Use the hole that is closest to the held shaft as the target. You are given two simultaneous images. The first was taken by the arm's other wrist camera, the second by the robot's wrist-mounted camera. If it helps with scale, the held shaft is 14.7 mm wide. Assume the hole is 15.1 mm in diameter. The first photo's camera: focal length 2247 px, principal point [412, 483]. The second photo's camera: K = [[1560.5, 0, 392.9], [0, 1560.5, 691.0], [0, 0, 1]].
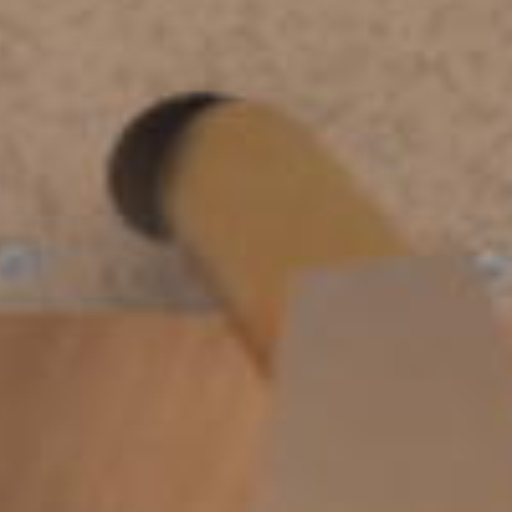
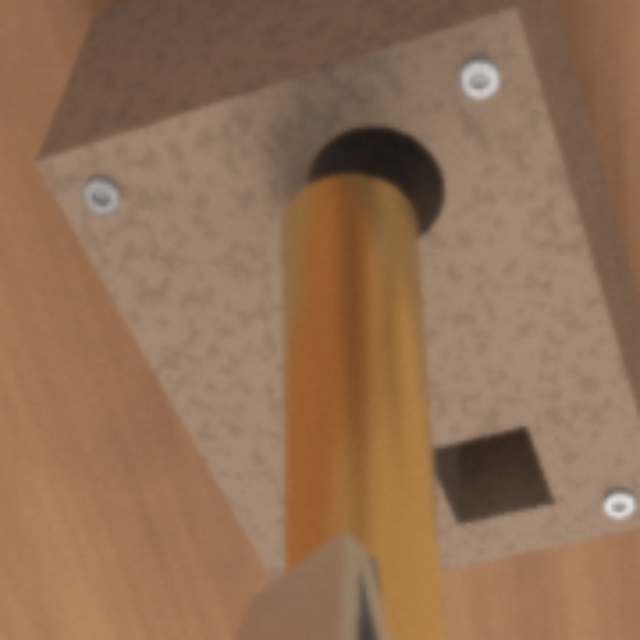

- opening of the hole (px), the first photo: [193, 171]
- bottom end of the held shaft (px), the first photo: [242, 185]
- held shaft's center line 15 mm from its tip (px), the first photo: [285, 242]
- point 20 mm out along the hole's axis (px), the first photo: [245, 299]
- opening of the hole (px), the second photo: [376, 190]
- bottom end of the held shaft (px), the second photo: [349, 227]
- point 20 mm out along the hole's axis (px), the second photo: [363, 296]
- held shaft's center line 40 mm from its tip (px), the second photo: [361, 530]
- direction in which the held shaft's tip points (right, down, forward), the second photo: [-0.04, -0.87, 0.49]
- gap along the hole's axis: 4 mm
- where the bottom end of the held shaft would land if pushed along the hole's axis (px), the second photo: [352, 206]
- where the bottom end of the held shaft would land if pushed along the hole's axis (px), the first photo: [231, 161]

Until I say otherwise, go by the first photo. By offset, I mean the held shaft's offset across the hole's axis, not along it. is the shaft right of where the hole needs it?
yes

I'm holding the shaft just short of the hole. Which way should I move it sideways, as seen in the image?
Left.

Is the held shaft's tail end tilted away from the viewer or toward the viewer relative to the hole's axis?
toward

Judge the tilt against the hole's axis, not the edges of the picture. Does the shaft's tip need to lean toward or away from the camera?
It needs to lean toward the camera.

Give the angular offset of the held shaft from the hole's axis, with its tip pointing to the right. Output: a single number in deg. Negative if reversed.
-5

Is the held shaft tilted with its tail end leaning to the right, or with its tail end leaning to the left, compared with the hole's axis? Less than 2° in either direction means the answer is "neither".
right

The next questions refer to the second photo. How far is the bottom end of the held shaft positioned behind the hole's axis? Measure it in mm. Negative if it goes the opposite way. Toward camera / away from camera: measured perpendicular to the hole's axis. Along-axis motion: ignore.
2

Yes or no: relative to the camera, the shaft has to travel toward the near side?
Yes
